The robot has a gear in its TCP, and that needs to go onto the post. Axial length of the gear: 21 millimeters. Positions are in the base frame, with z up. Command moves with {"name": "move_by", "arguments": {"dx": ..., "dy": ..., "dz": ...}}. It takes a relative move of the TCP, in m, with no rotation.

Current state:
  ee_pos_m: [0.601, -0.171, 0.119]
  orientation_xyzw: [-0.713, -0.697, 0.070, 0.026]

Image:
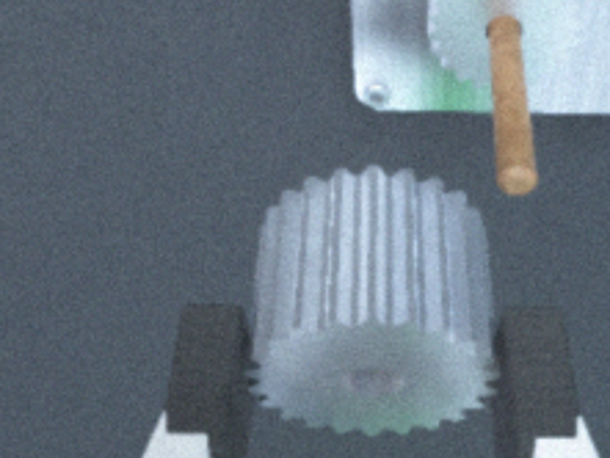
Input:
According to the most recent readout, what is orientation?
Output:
[-0.713, -0.697, 0.070, 0.026]

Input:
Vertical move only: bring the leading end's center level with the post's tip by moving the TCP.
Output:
{"name": "move_by", "arguments": {"dx": 0.000, "dy": 0.000, "dz": -0.020}}
